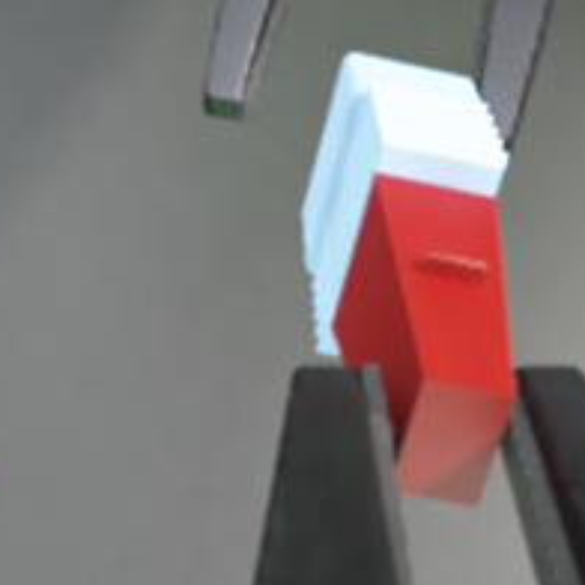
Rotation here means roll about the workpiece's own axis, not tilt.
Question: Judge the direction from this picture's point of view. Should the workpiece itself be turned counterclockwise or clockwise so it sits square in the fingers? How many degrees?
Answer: Counterclockwise, 13.1°
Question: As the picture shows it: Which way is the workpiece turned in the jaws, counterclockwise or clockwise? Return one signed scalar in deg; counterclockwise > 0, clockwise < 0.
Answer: -13.1
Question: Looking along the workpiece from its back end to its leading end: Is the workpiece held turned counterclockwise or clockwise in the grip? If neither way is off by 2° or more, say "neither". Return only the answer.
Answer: Clockwise
